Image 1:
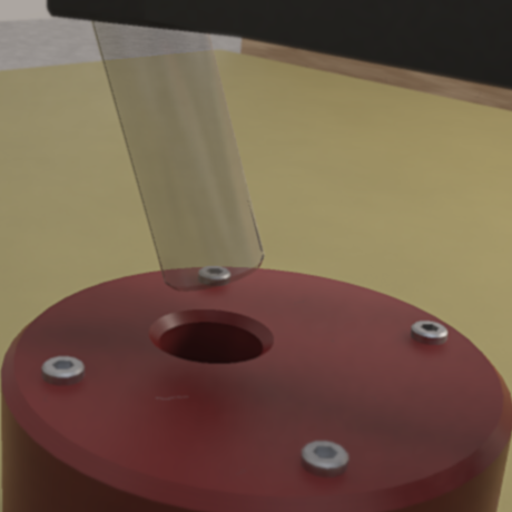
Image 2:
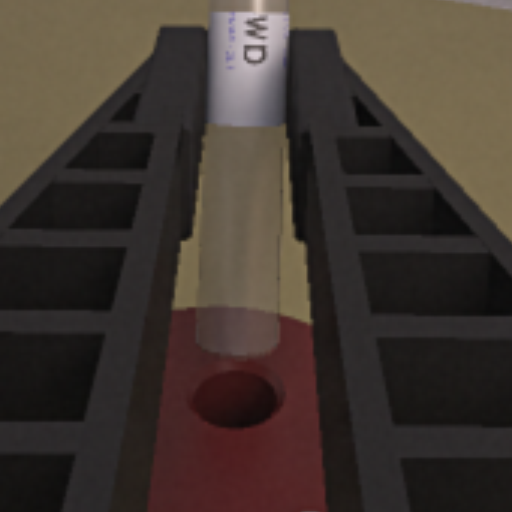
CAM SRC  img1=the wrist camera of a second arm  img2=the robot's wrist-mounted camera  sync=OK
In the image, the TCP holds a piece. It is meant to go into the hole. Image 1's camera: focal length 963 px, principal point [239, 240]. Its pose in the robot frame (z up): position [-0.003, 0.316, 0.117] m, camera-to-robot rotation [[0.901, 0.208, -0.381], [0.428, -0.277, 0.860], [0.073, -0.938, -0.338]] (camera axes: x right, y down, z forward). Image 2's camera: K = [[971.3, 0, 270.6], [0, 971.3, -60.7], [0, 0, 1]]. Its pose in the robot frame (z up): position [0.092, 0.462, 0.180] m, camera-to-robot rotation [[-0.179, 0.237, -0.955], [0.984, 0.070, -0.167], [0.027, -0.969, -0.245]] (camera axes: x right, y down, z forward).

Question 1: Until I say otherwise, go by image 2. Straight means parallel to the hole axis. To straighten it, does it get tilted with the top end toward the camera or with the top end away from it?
Top toward
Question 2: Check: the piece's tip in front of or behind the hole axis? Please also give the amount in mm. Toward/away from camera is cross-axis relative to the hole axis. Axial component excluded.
0.0 mm
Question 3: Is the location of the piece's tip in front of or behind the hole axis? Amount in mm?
0.0 mm
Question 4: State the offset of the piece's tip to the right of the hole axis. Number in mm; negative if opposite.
0.0
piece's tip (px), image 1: [215, 273]
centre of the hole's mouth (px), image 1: [211, 335]
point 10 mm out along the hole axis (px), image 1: [216, 271]
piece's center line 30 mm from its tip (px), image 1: [161, 67]
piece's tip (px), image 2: [236, 346]
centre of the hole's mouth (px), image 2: [235, 392]
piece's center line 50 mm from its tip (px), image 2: [247, 68]
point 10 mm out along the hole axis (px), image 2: [236, 344]
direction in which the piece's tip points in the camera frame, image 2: [-0.04, 1.00, -0.09]
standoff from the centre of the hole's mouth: 9.7 mm
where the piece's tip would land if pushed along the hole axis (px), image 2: [235, 392]
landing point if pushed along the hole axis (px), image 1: [211, 334]
